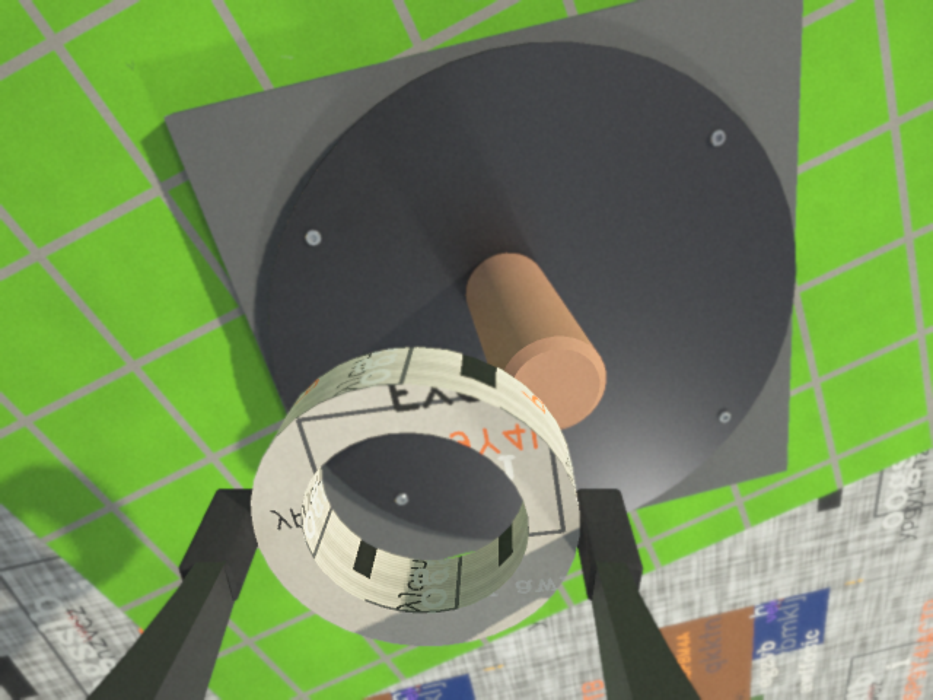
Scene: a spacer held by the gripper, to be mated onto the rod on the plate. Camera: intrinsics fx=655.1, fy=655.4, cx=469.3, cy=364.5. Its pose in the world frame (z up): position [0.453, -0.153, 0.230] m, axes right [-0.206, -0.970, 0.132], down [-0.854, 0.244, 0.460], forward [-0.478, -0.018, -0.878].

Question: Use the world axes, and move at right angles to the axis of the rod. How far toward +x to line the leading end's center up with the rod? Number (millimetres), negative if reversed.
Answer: -10
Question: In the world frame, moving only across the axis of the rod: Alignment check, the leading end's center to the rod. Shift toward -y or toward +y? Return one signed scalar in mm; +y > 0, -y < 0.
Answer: -29
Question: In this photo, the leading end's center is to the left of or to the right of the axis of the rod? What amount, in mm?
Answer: 28 mm left
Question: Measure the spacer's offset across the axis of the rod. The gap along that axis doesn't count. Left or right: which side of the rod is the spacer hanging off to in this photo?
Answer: left
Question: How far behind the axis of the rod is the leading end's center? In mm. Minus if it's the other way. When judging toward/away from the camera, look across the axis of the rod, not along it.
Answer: -12
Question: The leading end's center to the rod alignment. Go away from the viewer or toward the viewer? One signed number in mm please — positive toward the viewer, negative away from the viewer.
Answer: -12
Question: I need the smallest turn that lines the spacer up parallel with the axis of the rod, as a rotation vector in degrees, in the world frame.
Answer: [9, -4, 0]
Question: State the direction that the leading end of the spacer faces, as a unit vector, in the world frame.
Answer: [-0.06, -0.16, -0.98]
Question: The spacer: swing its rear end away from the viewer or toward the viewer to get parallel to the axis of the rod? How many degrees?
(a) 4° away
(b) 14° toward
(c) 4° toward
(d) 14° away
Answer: a
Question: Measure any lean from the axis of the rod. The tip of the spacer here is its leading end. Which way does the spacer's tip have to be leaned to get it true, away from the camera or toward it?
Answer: Toward
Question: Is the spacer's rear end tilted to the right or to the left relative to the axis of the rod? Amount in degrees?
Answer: 9° left
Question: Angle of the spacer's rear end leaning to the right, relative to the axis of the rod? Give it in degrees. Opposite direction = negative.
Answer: -9
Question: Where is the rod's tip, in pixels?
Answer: (555, 390)
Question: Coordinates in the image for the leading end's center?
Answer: (423, 481)
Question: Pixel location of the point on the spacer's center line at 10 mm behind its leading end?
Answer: (416, 521)
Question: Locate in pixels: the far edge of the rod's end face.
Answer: (564, 426)
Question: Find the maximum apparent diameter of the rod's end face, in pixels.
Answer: 92
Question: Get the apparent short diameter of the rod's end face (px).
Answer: 76
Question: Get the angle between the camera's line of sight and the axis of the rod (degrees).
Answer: 33
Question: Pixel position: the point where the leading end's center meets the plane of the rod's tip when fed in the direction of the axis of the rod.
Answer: (411, 382)
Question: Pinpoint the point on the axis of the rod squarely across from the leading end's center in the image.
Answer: (603, 486)
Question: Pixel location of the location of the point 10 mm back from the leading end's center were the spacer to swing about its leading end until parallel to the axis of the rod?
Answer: (427, 522)
